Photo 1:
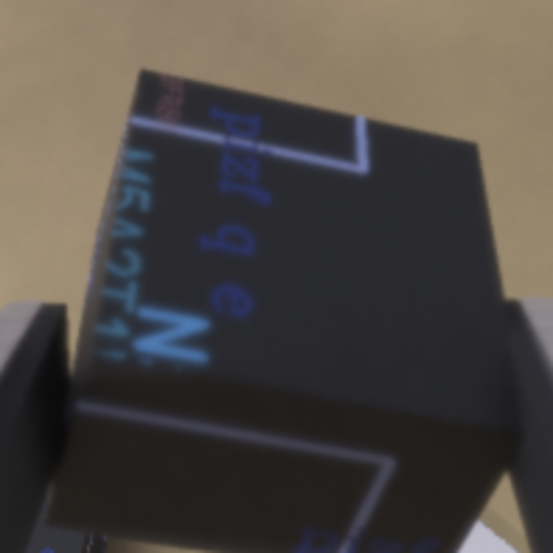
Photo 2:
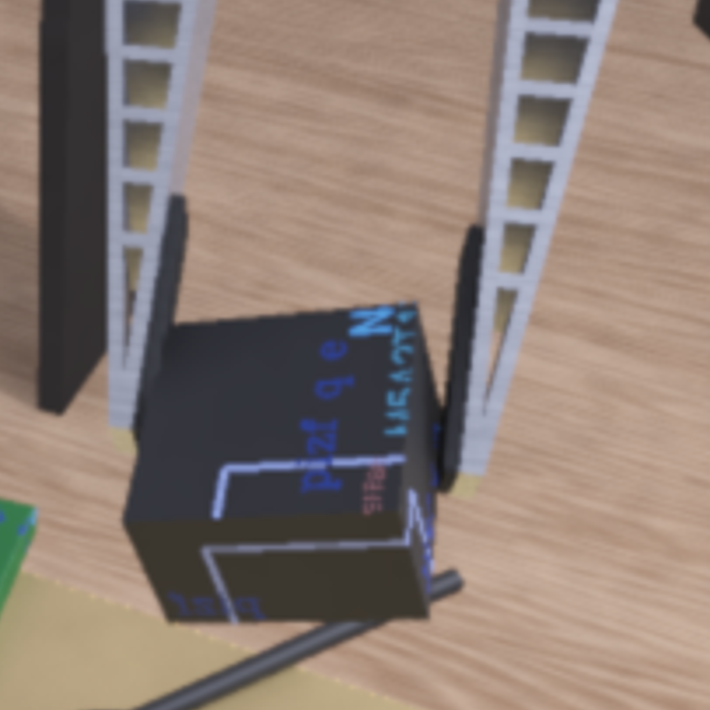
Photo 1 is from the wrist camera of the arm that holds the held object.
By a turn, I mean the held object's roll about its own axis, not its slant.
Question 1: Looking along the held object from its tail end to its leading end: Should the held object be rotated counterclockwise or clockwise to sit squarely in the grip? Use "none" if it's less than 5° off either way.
counterclockwise
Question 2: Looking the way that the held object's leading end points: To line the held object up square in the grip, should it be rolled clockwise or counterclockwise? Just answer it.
counterclockwise
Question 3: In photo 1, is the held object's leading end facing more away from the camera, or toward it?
away
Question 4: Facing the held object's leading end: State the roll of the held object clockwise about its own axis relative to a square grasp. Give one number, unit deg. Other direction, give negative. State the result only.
-16
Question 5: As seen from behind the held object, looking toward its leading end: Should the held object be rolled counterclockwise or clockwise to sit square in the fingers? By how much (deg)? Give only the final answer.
counterclockwise, 16°
